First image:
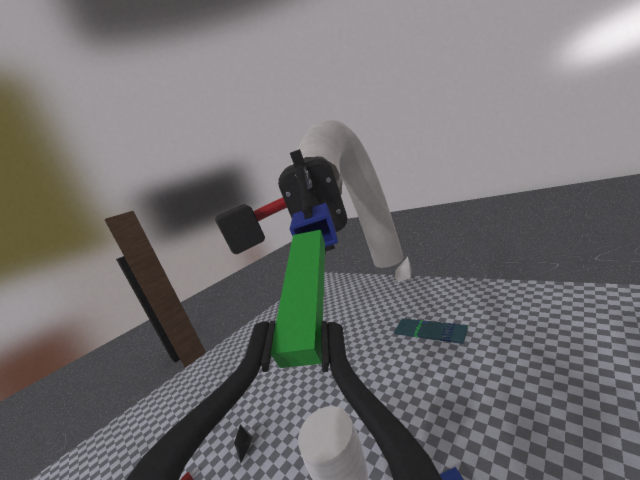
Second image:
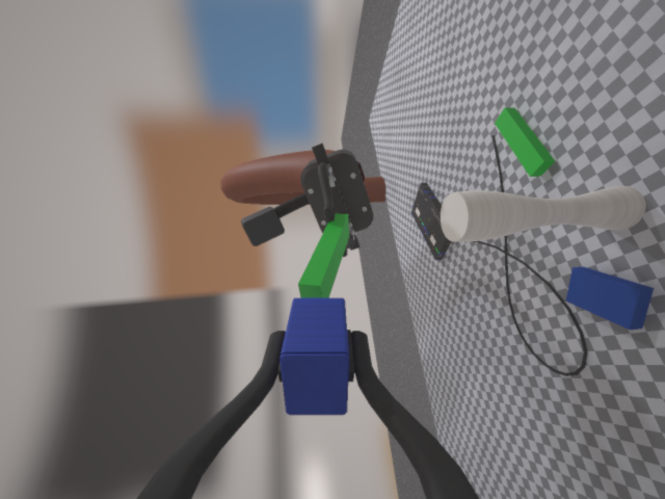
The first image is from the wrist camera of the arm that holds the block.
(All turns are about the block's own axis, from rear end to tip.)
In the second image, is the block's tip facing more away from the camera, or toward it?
toward
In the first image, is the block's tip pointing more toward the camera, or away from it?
away
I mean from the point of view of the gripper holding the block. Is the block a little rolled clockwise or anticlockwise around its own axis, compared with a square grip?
anticlockwise
